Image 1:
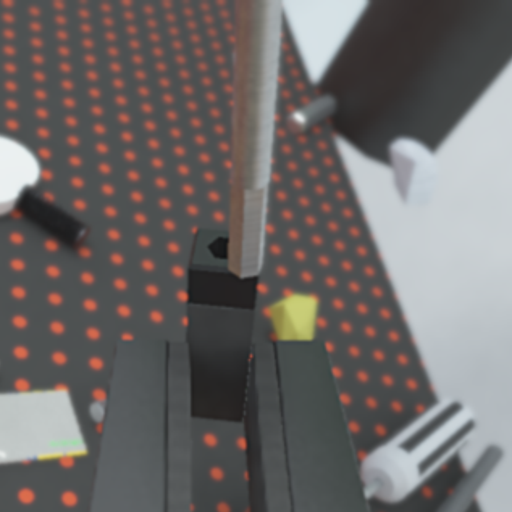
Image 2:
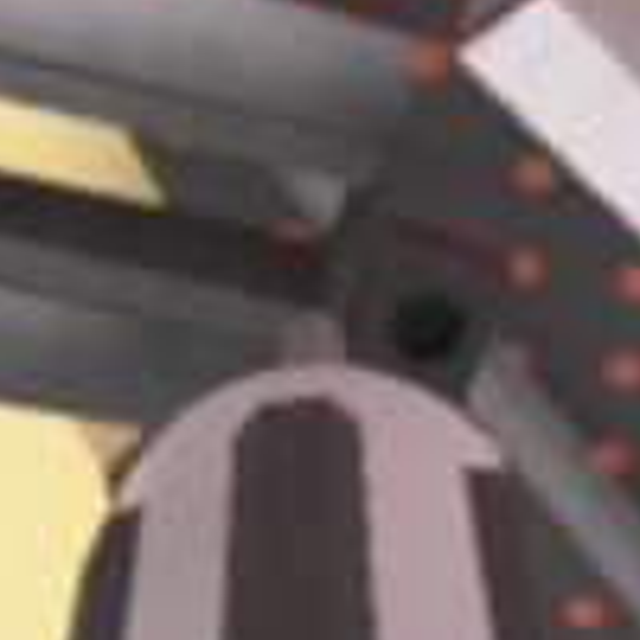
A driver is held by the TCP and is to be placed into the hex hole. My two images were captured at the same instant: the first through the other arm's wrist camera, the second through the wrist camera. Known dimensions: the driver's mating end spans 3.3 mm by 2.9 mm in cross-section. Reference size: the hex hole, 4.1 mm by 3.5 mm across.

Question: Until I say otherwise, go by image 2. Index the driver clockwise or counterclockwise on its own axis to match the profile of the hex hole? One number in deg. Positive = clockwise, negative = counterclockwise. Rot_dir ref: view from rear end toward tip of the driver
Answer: +21
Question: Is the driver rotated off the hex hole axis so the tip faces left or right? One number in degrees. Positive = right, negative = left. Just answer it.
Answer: 0
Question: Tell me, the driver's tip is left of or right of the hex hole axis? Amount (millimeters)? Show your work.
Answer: Tip at (312, 343), hex hole at (426, 328)
Gap along the axis ≈ 2.0 mm
Pushed straight in, it lands at (311, 331)
Its miss has a component of 114.8 px left
Scale that way ≈ 20.67 px/mm
Offset = 114.8 / 20.67 = 5.6 mm
Answer: Left, 5.6 mm
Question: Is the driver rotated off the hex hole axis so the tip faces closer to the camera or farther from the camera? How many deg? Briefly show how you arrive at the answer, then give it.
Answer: Tip at (312, 343)
30 mm back along its center line: (317, 542)
If it were straight, that would be at (326, 568)
The difference has a component of 26.8 px closer to the camera
At about 23.84 px/mm, that's 26.8 / 23.84 = 1.1 mm
Its rear end leans asin(1.1 / 30) = 2° that way, so its tip points farther from the camera
Answer: Farther, 2°
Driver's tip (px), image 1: (245, 267)
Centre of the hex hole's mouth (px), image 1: (226, 248)
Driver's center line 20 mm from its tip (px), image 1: (255, 65)
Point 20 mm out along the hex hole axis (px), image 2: (451, 464)
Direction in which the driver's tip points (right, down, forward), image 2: [0.06, -0.41, 0.91]
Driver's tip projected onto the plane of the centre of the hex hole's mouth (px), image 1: (243, 283)
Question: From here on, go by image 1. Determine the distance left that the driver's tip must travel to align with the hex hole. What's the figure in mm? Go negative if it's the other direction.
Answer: +2.0
